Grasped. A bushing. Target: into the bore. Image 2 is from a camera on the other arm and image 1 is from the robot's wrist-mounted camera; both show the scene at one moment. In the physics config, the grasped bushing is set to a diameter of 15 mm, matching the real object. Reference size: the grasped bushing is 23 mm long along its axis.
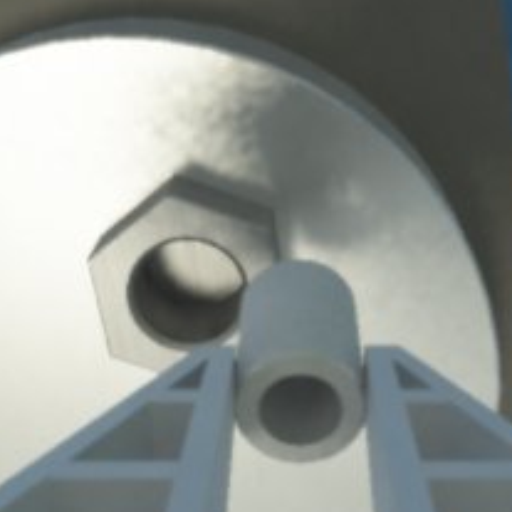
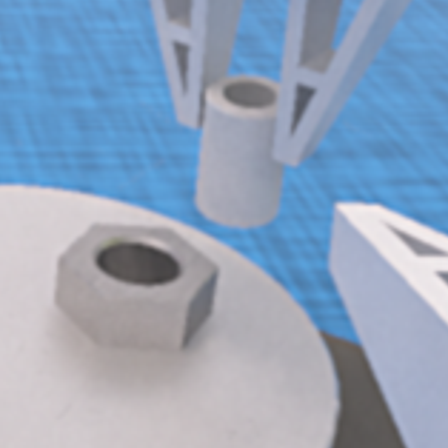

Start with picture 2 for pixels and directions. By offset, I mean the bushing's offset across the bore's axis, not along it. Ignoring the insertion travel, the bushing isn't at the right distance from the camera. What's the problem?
It's too close to the camera.
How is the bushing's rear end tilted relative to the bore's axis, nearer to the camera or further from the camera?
Nearer
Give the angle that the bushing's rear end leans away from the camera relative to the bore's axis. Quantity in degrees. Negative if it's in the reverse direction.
-6
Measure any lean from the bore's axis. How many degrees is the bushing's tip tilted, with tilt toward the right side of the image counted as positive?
2°
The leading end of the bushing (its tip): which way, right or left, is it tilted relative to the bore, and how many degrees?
Right, 2°
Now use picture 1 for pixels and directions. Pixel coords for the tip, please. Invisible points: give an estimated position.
(298, 310)
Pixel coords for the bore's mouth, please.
(188, 295)
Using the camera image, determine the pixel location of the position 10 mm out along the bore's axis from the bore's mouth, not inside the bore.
(181, 321)
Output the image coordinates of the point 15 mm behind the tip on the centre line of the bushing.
(299, 372)
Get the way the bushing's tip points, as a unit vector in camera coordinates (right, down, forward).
[-0.01, -0.44, 0.90]
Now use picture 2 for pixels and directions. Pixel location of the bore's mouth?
(139, 260)
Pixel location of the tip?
(237, 203)
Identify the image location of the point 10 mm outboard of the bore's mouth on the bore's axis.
(145, 215)
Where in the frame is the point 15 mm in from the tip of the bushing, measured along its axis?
(245, 134)
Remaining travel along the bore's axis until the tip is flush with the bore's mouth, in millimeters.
17.4 mm
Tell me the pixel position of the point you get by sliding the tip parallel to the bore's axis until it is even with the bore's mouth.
(223, 283)
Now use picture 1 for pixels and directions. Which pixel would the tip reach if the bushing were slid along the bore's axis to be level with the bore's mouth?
(298, 265)
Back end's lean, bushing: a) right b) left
a
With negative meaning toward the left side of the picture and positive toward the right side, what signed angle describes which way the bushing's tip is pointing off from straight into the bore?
-2°
